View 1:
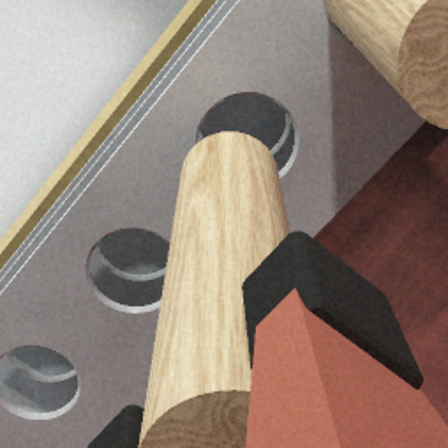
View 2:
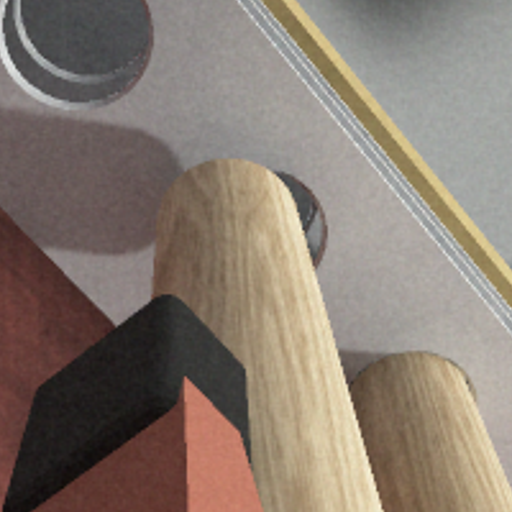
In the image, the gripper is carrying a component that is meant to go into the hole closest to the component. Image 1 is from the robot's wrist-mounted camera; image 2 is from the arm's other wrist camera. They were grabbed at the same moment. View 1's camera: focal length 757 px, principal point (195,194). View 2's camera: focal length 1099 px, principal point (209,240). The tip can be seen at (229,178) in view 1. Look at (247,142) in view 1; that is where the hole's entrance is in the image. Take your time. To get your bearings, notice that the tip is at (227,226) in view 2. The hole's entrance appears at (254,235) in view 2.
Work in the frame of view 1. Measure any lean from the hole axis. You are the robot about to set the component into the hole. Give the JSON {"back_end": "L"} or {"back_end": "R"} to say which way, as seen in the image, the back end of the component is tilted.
{"back_end": "L"}
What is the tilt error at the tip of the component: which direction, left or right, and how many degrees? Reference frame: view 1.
Right, 1.9°
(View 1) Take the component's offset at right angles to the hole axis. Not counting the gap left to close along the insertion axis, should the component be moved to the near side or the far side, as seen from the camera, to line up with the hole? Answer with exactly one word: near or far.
near
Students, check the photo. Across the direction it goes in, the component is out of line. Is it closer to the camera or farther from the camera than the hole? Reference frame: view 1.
Farther
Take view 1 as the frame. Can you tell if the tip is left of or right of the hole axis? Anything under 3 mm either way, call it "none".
left
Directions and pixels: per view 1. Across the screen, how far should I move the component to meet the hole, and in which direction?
4.6 mm to the right
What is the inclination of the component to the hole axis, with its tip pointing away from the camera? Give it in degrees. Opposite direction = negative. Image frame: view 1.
1.2
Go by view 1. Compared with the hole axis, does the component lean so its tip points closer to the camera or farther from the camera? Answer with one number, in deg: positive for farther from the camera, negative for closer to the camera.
1.2
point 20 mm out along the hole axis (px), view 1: (254,178)
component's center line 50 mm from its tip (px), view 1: (231,309)
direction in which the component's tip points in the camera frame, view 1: [0.04, -0.38, 0.93]
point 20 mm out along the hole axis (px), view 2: (259,296)
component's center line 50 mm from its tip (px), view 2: (246,410)
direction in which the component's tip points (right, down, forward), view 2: [-0.02, -0.36, 0.93]
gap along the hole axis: 0.78 cm
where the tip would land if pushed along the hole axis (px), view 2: (226,205)
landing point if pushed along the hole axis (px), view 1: (228,164)
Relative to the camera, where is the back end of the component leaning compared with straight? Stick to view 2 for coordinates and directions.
Toward the camera
